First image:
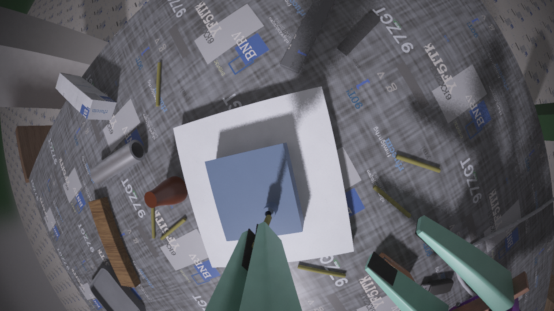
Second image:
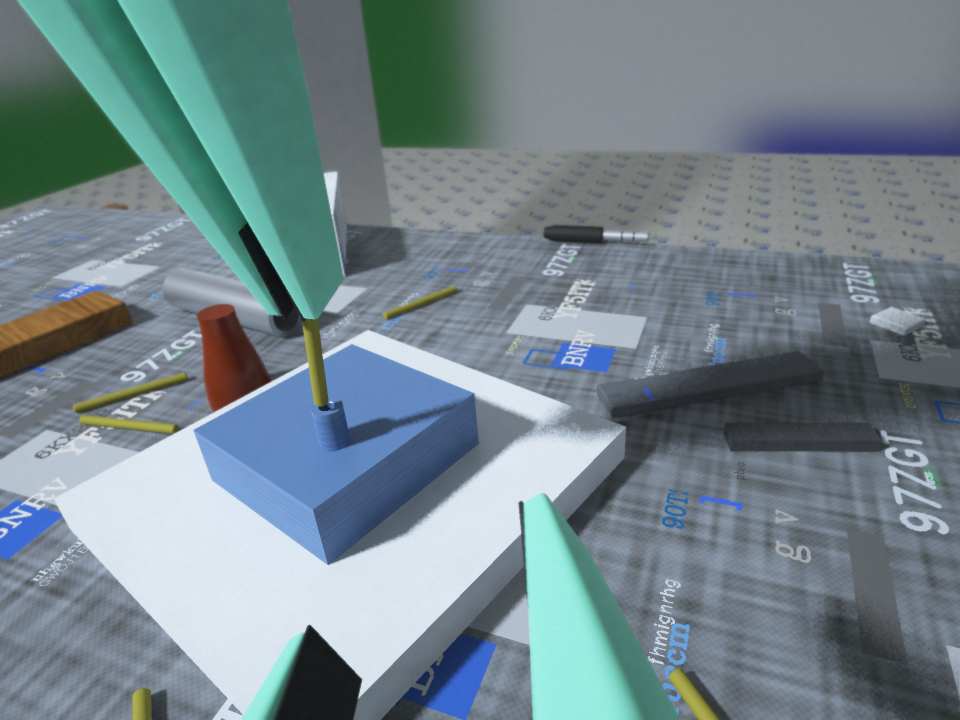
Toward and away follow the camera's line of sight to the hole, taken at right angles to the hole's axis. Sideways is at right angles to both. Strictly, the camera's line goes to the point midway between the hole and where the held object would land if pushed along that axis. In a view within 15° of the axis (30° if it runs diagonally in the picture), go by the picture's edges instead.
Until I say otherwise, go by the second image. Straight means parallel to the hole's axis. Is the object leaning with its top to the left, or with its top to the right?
Top to the right
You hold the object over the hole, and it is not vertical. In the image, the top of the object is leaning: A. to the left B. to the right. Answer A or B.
B
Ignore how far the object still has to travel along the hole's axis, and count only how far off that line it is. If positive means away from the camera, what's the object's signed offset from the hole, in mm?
-1 mm
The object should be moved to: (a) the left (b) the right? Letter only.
b
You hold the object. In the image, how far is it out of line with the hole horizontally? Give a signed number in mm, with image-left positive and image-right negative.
+1 mm
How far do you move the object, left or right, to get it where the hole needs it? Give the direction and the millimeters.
1 mm right
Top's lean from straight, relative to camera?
3° toward the camera.
